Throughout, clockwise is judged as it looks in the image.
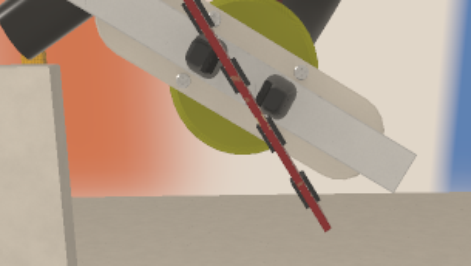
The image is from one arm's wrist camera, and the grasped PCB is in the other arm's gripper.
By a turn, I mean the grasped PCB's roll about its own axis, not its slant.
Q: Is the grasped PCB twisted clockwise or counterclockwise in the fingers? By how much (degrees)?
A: 27.5 degrees clockwise
